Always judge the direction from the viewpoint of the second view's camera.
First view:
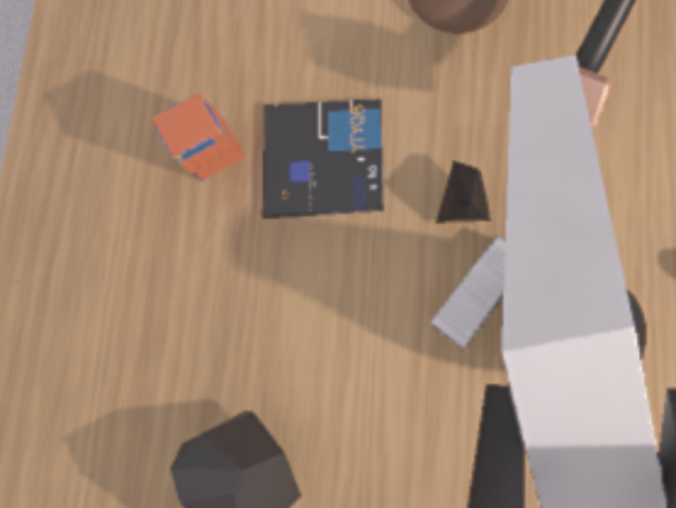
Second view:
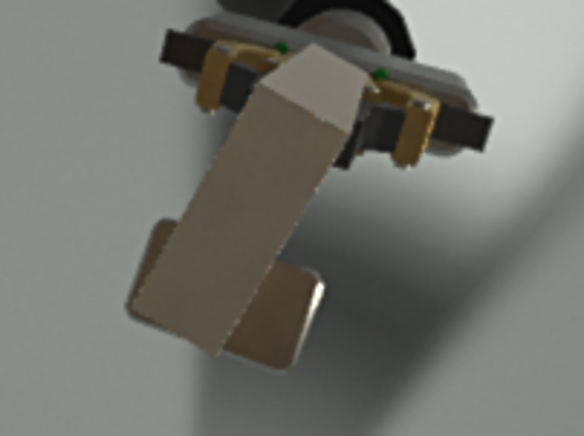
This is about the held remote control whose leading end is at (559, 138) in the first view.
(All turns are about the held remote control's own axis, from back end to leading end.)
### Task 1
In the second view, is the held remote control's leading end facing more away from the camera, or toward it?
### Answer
toward
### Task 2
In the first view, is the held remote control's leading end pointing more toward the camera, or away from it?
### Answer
away
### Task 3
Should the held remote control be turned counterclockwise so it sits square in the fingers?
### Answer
yes
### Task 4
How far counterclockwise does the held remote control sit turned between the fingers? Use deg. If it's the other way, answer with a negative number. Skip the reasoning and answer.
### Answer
-14
